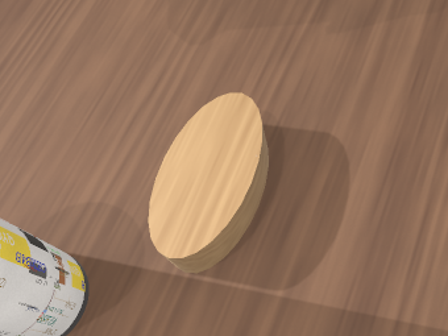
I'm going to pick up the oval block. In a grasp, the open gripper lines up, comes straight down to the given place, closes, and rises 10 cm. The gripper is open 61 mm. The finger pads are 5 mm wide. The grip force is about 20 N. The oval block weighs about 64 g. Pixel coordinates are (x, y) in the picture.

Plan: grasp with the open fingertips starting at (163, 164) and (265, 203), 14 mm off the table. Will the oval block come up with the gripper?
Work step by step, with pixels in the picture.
Way in: clear.
The fingers overlap it by 16 mm from their tips.
Width at the pads: 47 mm
Once gripped, the pads press on it head-on.
Weight: about 64 g
Center of mass: (213, 182), 1 mm horizontally from the middle of where it's gripped
The pads can hold that.
Answer: Yes
